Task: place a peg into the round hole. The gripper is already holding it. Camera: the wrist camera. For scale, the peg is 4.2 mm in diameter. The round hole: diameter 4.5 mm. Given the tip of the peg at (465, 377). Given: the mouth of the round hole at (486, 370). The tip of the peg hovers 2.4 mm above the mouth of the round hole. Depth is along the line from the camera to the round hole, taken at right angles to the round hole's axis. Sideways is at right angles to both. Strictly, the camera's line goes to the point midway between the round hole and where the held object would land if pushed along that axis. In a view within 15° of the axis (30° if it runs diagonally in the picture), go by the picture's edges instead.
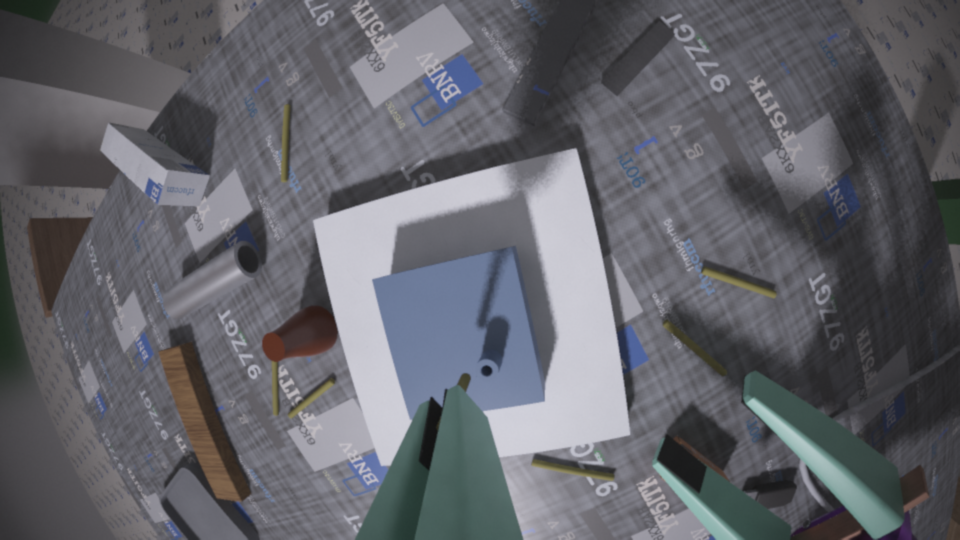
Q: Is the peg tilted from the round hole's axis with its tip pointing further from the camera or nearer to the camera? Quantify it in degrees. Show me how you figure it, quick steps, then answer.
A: If it were straight, the peg would be seen about 24° from end-on
It's seen about 19° from end-on
Its rear end leans 24 - 19 = 5° nearer to the camera, so its tip points further from the camera
Answer: 5° further

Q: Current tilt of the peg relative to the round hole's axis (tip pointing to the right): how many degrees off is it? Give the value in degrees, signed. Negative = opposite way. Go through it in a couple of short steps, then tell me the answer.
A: Tip at (465, 377)
10 mm back along its center line: (462, 385)
If it were straight, that would be at (460, 386)
The difference has a component of 1.2 px to the right
At about 2.74 px/mm, that's 1.2 / 2.74 = 0.4 mm
Its rear end leans asin(0.4 / 10) = 2° that way, so its tip points to the left
Answer: -2

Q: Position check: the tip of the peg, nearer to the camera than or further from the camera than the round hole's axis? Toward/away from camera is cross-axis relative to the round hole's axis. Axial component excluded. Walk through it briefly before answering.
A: Tip at (465, 377), round hole at (486, 370)
Gap along the axis ≈ 2.4 mm
Pushed straight in, it lands at (467, 375)
Its miss has a component of 13.1 px further from the camera
Scale that way ≈ 2.34 px/mm
Offset = 13.1 / 2.34 = 5.6 mm
Answer: Further
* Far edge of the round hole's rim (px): (484, 375)
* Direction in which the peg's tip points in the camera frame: [0.09, -0.04, 1.00]
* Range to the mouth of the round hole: 15.6 cm
